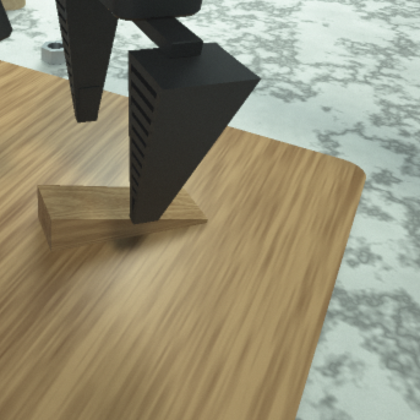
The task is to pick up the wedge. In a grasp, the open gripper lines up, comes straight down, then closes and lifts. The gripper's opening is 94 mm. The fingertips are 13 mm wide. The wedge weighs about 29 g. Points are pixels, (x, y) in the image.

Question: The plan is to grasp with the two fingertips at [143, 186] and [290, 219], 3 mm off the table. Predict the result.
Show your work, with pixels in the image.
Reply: Way in: clear.
The fingers overlap it by 5 mm from their tips.
They only catch its edge, so the first finger pushes it aside.
Answer: A finger catches its edge, and pushes it aside.
